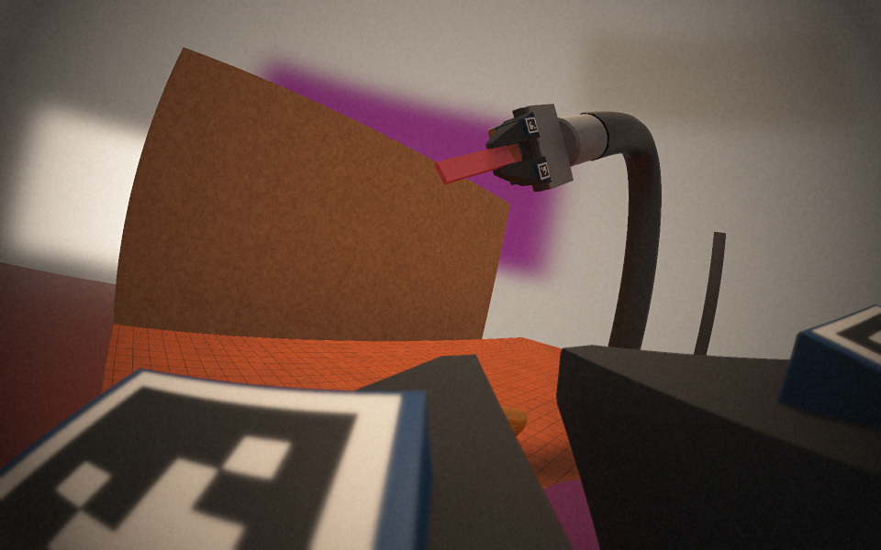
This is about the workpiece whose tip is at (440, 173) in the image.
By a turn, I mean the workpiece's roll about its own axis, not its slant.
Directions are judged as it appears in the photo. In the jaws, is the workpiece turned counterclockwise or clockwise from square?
counterclockwise
